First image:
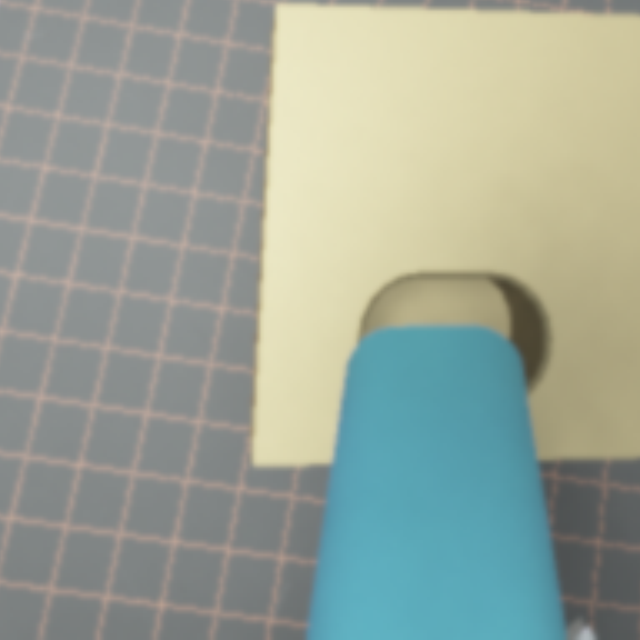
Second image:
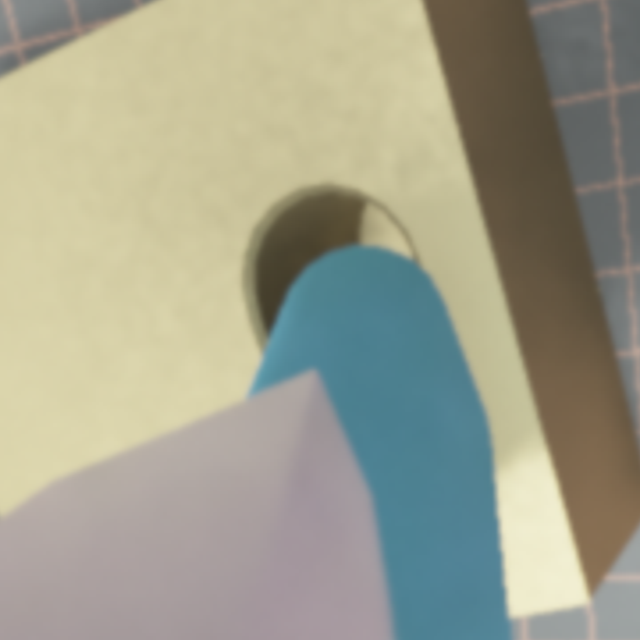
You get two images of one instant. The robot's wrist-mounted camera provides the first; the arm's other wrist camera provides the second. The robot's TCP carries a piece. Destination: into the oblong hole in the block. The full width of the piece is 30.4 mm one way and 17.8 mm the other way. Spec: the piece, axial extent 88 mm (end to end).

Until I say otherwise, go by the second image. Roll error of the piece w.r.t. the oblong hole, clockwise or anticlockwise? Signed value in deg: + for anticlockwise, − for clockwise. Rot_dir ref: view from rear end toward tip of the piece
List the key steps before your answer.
Across its tip, its midline runs from [312, 421] to [466, 358]
Matched to the oblong hole, that would run from [310, 418] to [467, 361]
So it's rolled about 3° anticlockwise
Final answer: 3
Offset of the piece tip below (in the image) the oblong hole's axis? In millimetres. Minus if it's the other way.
2.4
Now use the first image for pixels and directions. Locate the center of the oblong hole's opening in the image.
[456, 340]
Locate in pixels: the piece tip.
[434, 379]
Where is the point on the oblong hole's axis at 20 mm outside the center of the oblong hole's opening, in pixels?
[475, 351]
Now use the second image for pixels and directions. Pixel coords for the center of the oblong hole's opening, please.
[350, 349]
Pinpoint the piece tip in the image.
[388, 390]
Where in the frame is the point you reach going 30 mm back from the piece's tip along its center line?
[377, 487]
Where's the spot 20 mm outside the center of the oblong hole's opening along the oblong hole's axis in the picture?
[271, 395]
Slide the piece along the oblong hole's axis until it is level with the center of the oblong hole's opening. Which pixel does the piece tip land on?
[406, 377]
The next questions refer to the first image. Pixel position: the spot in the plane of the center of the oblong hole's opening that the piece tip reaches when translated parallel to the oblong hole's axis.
[429, 375]
